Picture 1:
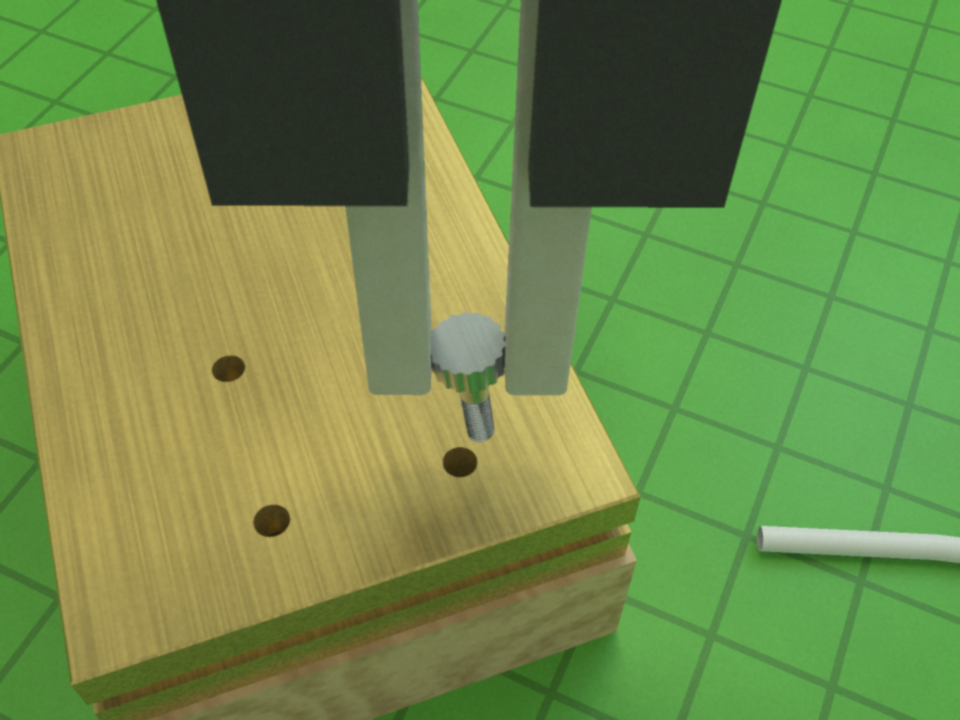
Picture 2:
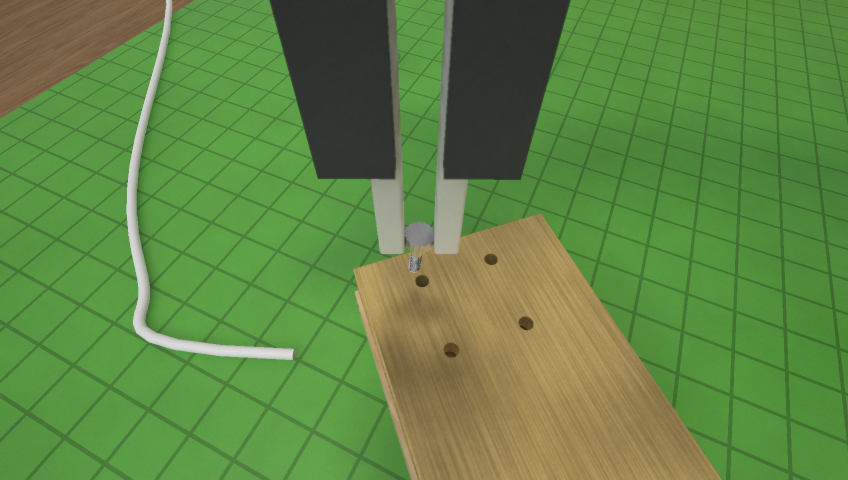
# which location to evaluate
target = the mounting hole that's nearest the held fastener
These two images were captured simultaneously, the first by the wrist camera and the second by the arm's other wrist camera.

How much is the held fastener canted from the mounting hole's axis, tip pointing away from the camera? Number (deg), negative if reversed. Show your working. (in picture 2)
Tip at (414, 267)
10 mm back along its center line: (416, 251)
If it were straight, that would be at (413, 251)
The difference has a component of 0.0 px away from the camera
At about 2.55 px/mm, that's 0.0 / 2.55 = 0.0 mm
Its top leans asin(0.0 / 10) = 0° that way
Answer: 0
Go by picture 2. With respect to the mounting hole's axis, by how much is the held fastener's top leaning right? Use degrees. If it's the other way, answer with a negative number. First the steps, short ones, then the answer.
Tip at (414, 267)
10 mm back along its center line: (416, 251)
If it were straight, that would be at (413, 251)
The difference has a component of 3.1 px right
At about 3.07 px/mm, that's 3.1 / 3.07 = 1.0 mm
Its top leans asin(1.0 / 10) = 6° that way, so its tip points left
Answer: 6
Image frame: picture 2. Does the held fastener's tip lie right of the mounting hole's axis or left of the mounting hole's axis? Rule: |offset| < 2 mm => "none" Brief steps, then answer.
Tip at (414, 267), mounting hole at (422, 281)
Gap along the axis ≈ 8.6 mm
Pushed straight in, it lands at (414, 280)
Its miss has a component of 7.9 px left
Scale that way ≈ 2.77 px/mm
Offset = 7.9 / 2.77 = 2.9 mm
Answer: Left
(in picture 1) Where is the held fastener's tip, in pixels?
(480, 430)
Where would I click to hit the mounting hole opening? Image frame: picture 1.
(460, 462)
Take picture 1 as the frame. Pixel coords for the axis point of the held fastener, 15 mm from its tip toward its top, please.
(470, 365)
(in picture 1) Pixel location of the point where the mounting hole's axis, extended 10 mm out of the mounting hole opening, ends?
(459, 423)
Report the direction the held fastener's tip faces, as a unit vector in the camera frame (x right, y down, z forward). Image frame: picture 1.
[0.09, 0.59, 0.80]
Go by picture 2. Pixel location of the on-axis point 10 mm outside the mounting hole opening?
(422, 266)
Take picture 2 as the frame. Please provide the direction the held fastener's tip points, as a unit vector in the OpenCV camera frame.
[-0.11, 0.58, 0.81]
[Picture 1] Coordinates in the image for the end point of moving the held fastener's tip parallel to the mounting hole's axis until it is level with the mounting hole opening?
(480, 463)
